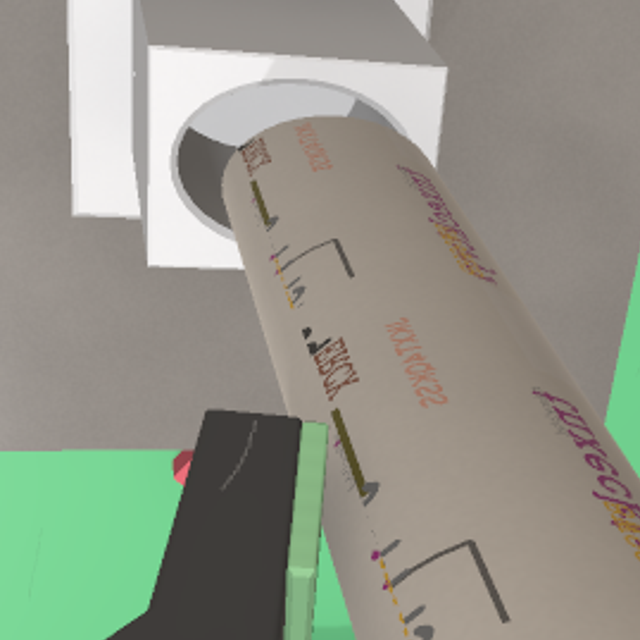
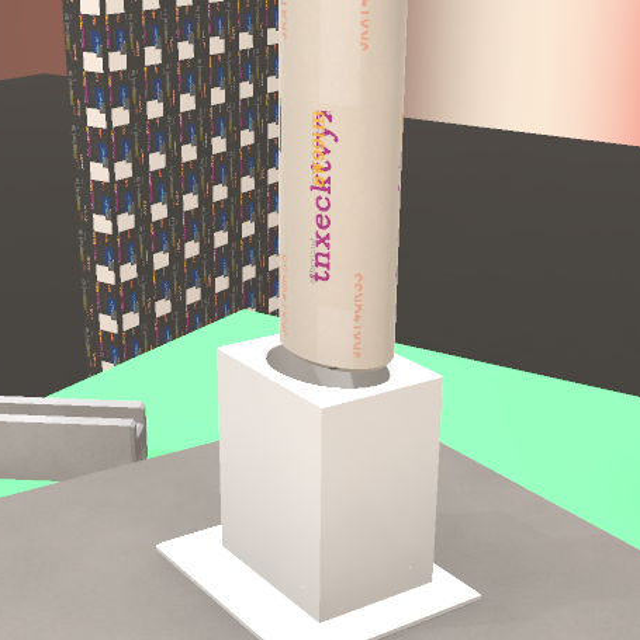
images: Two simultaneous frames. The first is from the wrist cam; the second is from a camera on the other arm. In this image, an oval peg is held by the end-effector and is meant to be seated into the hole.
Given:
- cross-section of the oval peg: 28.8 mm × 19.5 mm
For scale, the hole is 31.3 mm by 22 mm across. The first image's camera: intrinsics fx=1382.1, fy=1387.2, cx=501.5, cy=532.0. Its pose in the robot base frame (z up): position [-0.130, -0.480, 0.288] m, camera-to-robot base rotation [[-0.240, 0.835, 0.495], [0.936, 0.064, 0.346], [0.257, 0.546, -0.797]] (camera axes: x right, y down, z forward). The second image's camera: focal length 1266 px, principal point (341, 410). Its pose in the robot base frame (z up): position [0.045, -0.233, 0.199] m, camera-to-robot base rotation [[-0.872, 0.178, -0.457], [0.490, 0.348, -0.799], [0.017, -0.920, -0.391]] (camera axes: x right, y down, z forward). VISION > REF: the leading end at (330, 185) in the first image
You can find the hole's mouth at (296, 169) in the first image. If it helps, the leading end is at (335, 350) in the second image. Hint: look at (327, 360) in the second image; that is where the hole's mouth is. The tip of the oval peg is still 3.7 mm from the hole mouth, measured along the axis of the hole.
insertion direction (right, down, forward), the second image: [-0.02, 0.92, 0.39]
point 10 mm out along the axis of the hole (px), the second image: (327, 314)
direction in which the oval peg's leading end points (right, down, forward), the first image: [-0.27, -0.55, 0.79]
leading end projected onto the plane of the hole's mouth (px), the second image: (335, 367)
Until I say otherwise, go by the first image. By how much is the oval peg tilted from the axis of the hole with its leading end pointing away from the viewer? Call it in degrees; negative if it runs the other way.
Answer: -0.8
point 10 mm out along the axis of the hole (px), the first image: (307, 195)
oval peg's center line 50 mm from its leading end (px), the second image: (339, 97)
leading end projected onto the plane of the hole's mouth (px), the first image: (326, 176)
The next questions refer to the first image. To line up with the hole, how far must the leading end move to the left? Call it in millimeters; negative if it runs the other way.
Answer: 3.2
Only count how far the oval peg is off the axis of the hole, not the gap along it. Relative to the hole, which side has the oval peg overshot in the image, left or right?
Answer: Right
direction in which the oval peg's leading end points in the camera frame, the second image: [-0.02, 0.91, 0.41]
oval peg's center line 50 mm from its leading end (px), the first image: (411, 356)
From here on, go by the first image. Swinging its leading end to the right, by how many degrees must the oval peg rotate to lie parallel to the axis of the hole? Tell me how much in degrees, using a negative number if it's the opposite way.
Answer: 0.5
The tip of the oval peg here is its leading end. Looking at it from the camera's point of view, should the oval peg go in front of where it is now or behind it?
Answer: front
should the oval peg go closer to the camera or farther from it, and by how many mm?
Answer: closer to the camera, 2.5 mm
